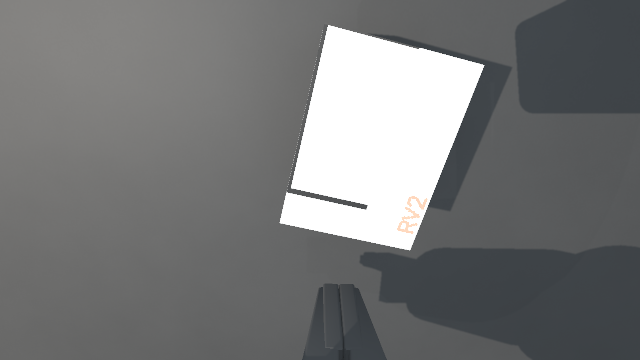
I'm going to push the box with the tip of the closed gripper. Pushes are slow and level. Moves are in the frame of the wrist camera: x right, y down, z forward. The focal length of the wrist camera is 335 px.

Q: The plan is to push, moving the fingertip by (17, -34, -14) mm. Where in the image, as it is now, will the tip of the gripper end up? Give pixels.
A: (385, 212)

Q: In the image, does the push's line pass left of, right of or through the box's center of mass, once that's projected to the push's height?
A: Right of it

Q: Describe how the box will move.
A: It slides, and turns counterclockwise by about 10° (seen from above).
